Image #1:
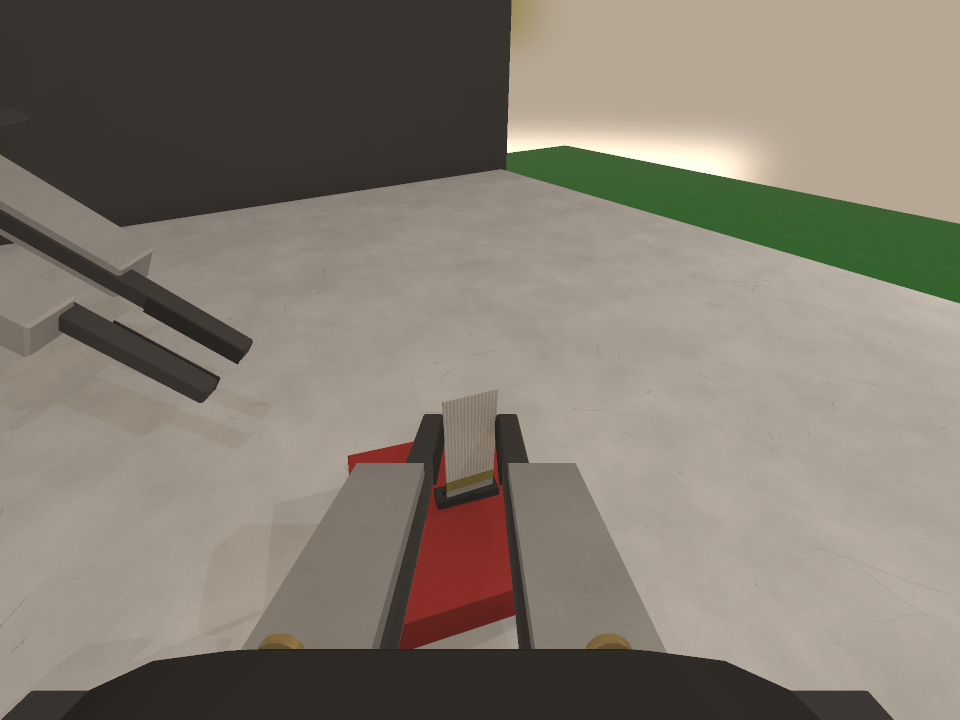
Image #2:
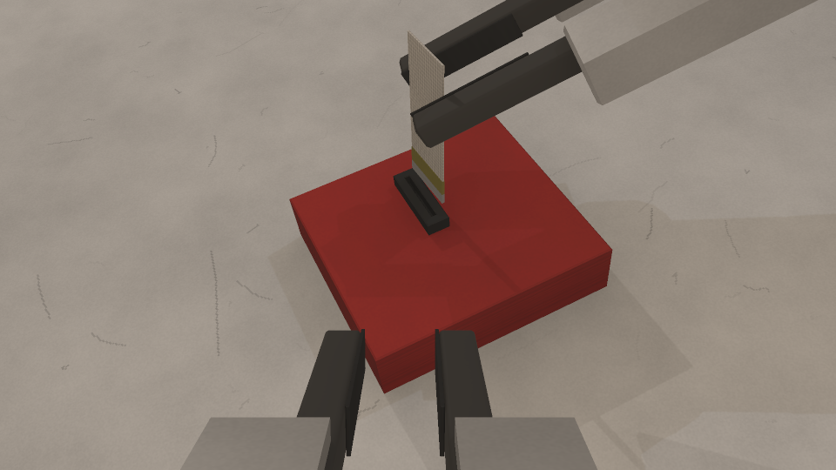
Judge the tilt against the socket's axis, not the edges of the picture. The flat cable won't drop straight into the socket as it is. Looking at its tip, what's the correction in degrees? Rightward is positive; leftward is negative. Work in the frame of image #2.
+4°

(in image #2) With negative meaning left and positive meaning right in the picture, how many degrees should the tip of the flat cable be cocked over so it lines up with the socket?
4°

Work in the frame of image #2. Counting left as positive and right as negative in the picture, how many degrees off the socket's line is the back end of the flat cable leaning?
-4°

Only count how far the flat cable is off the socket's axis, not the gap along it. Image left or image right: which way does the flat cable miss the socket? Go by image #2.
Image right

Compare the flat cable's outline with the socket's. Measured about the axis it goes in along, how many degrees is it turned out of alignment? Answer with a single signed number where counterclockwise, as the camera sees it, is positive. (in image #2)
+4 degrees

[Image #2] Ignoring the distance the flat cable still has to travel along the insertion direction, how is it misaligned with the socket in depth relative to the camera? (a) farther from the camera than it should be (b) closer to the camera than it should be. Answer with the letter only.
a

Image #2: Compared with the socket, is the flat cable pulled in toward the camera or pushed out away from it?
Pushed out

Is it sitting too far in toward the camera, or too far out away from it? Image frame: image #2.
Too far out away from it

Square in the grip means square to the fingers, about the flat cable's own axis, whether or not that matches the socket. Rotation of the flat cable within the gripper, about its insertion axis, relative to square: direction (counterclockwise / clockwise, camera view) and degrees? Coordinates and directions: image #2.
counterclockwise, 21°

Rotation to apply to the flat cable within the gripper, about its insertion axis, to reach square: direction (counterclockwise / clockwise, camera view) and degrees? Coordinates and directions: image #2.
clockwise, 21°
